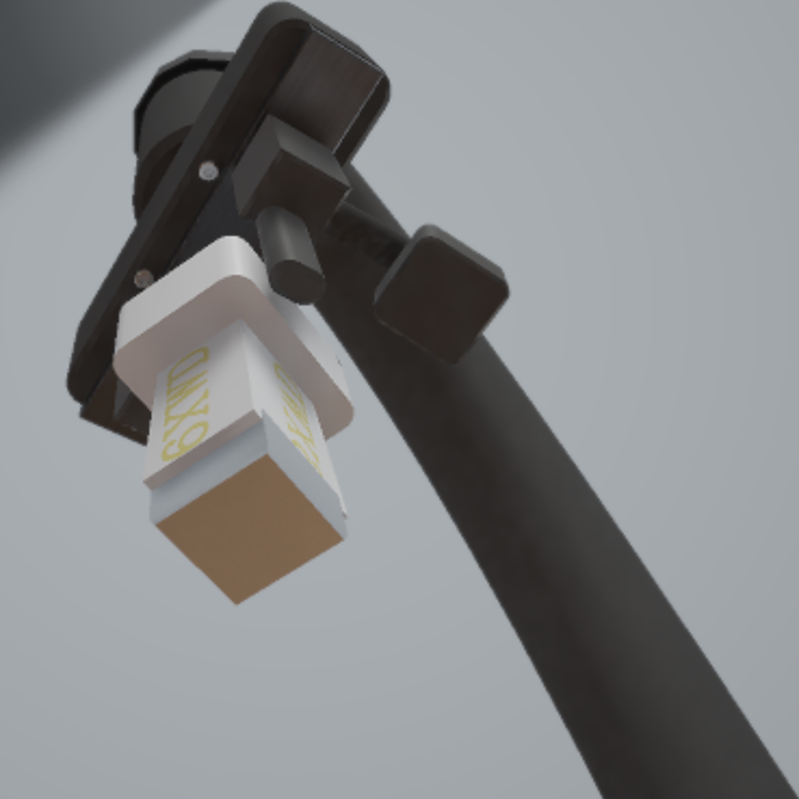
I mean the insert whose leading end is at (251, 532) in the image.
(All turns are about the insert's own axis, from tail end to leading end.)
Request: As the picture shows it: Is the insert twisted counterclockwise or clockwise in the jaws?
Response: clockwise
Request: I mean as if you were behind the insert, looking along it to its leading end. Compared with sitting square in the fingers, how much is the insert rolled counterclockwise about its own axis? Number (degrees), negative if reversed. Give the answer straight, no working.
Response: 23.4
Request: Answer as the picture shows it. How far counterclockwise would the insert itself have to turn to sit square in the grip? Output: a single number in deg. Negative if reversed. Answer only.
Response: 23.4
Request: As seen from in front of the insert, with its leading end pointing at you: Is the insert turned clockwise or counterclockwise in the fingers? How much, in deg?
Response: 23.4° clockwise
